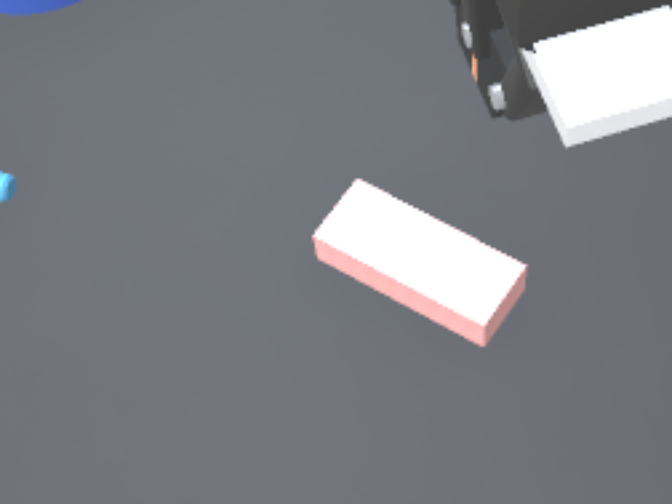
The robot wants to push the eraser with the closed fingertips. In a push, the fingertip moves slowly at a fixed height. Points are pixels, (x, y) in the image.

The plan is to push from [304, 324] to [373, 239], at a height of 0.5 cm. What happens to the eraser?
It slides, and turns clockwise by about 40° (seen from above).
